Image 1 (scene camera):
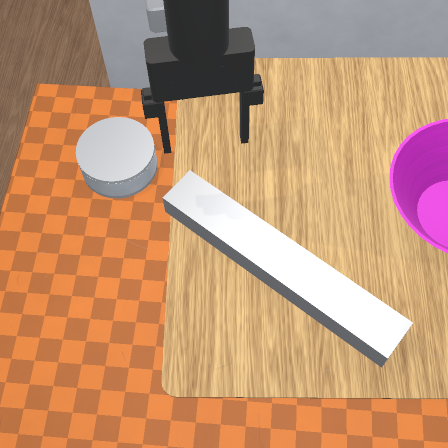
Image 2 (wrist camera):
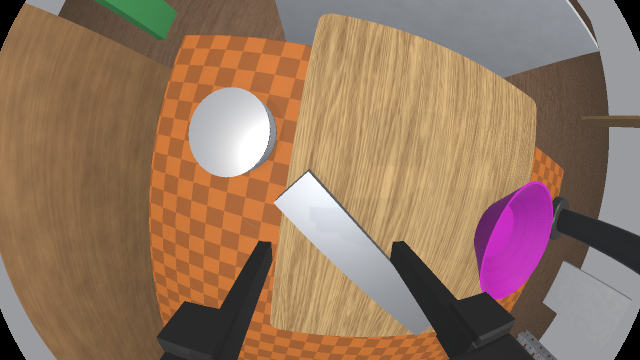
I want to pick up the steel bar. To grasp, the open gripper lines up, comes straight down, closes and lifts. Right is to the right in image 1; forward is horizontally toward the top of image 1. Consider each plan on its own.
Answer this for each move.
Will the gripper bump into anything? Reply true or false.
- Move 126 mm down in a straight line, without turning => true
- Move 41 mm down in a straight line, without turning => false
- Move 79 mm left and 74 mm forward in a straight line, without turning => false
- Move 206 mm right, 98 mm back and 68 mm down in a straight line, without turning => true
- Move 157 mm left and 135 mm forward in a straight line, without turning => false
